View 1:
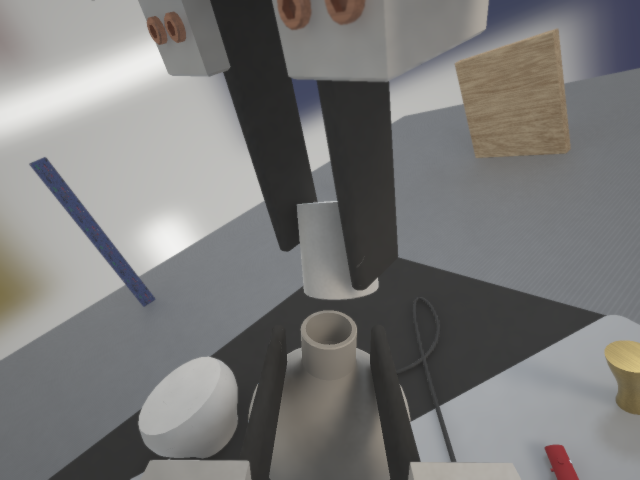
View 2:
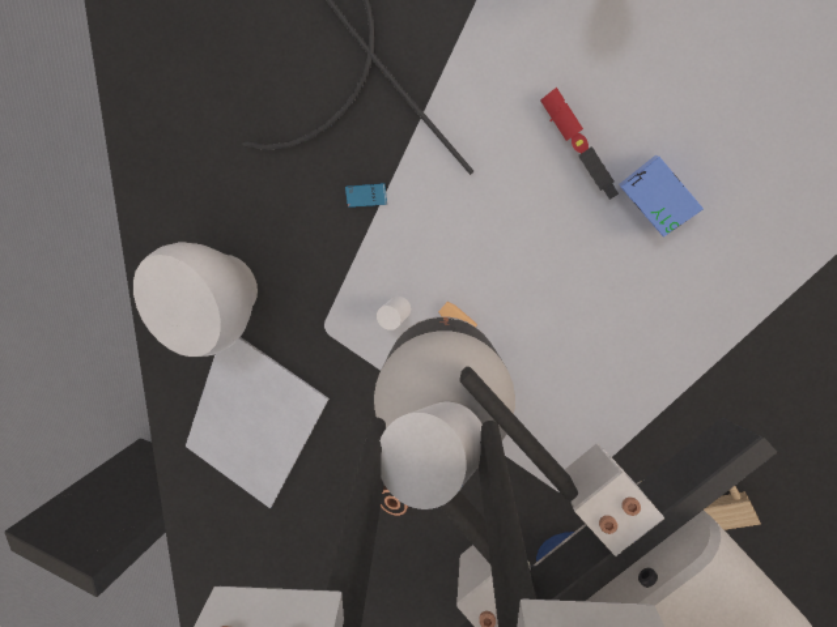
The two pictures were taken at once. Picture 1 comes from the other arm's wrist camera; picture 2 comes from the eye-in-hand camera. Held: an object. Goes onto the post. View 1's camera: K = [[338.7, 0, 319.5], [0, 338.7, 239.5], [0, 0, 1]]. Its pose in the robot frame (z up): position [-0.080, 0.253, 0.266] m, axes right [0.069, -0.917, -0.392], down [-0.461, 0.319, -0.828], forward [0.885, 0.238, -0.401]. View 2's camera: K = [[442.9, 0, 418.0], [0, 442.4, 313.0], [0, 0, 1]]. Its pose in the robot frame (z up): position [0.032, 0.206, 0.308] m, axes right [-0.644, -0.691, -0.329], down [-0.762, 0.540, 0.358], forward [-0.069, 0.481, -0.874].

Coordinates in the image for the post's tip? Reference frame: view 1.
(328, 327)
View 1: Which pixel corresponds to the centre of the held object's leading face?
(340, 288)
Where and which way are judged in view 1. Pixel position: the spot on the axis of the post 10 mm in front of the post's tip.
(328, 298)
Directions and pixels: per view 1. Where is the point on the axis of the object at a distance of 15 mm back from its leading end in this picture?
(337, 232)
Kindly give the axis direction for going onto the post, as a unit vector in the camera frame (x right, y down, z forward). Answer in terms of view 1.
[0.01, 0.89, 0.46]
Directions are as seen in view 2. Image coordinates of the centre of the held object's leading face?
(448, 440)
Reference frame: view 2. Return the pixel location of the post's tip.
(446, 439)
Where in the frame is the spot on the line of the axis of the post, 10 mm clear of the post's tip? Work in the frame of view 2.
(447, 454)
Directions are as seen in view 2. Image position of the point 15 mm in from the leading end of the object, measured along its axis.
(431, 452)
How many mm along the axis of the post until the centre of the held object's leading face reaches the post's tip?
10.9 mm
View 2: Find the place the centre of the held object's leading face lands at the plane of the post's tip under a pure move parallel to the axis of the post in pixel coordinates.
(447, 424)
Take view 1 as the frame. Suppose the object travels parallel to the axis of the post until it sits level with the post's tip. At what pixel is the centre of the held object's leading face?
(340, 320)
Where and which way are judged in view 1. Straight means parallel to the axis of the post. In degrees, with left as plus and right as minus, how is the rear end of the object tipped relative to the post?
+5°
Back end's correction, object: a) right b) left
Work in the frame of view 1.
a
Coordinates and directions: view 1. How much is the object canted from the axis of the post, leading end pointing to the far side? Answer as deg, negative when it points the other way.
-20
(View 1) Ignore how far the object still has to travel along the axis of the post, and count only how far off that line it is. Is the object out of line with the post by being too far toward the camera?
No
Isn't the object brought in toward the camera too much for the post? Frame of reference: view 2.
Yes
